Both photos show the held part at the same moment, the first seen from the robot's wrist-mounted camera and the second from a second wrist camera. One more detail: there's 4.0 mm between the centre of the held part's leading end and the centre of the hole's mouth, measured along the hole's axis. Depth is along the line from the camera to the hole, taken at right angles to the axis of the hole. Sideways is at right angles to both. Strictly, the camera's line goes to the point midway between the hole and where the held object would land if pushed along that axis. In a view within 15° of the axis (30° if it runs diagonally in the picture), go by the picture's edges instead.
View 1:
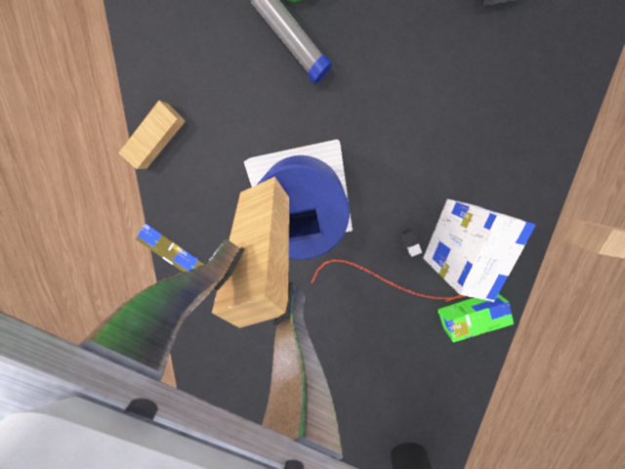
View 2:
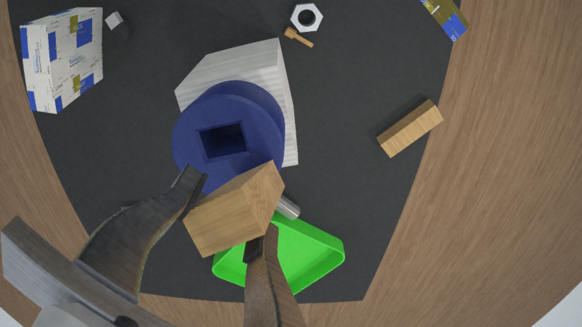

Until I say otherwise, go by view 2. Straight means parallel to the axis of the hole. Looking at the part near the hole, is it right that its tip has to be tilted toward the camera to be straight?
Yes

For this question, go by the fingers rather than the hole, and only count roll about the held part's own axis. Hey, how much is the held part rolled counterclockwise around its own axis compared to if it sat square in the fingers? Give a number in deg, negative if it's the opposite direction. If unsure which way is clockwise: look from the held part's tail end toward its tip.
-24.5

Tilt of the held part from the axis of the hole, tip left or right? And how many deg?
right, 10.5 degrees

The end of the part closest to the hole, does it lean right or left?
It leans right.

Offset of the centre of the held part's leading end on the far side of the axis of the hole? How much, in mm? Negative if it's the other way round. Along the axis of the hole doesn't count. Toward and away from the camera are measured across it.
13.7

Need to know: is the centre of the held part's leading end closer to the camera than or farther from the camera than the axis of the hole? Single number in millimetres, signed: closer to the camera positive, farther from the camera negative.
-13.7

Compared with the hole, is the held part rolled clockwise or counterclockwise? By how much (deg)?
counterclockwise, 14.2 degrees

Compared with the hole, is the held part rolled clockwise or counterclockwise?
counterclockwise

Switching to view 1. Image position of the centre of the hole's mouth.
[300, 225]

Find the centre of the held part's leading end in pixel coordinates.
[265, 194]

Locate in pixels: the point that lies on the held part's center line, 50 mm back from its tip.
[257, 259]

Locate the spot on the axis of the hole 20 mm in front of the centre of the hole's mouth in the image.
[298, 239]

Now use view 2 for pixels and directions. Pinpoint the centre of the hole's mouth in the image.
[222, 142]

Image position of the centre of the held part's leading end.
[260, 181]

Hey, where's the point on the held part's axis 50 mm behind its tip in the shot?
[239, 203]

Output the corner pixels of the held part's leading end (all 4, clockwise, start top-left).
[235, 176], [272, 159], [285, 186], [248, 202]

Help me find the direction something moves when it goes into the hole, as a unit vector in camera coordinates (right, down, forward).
[0.00, -0.46, 0.89]

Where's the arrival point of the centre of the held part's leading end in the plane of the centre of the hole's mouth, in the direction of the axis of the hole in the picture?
[260, 177]

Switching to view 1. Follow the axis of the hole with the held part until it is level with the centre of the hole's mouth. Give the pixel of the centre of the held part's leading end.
[266, 193]

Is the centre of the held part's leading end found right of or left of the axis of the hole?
left
